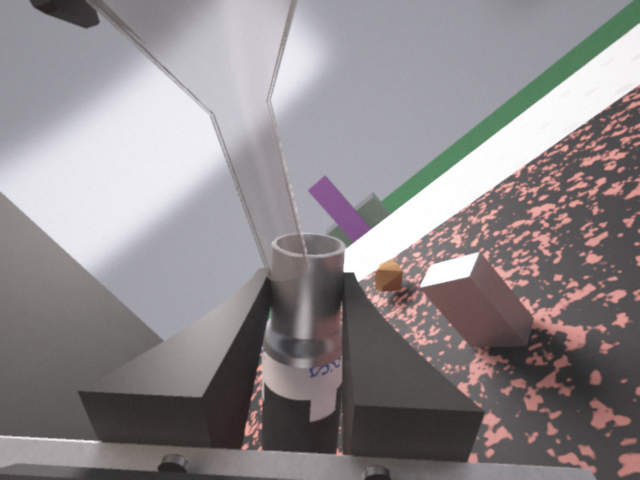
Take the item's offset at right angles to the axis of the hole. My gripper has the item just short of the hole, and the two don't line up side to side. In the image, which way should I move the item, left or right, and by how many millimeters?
Right, 5.6 mm
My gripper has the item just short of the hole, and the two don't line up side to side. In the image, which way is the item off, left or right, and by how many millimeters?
Left, 5.6 mm
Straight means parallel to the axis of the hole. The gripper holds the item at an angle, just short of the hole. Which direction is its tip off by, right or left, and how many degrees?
Right, 17 degrees
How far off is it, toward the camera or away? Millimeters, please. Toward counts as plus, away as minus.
+29.9 mm
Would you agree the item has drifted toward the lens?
Yes
